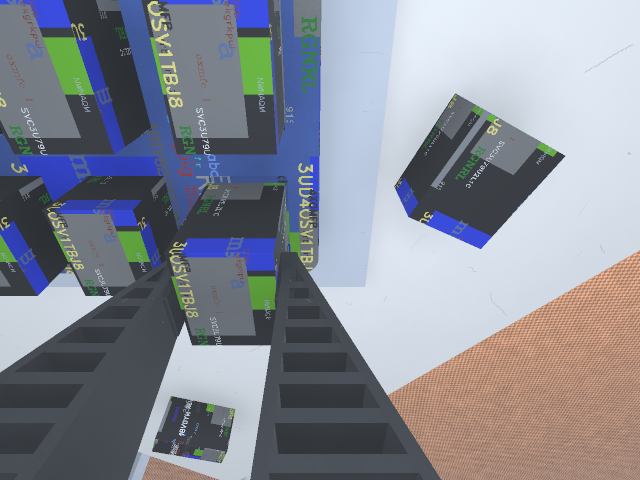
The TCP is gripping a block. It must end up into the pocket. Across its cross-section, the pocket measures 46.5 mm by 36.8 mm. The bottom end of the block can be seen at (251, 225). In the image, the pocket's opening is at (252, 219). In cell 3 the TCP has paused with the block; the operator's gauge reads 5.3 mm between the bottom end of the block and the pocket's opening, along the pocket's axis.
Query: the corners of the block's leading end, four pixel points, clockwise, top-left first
(207, 183), (285, 183), (289, 262), (222, 262)
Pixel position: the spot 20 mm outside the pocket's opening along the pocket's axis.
(246, 240)
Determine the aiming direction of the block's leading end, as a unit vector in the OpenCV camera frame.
[0.00, -0.56, 0.83]
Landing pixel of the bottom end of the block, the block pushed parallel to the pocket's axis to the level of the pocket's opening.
(252, 220)
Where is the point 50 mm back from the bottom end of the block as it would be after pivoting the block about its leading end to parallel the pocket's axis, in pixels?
(231, 294)
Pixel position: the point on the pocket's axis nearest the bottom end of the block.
(251, 224)
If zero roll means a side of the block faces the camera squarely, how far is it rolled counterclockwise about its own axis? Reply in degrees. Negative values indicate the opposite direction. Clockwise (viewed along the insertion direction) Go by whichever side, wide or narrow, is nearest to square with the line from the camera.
+19
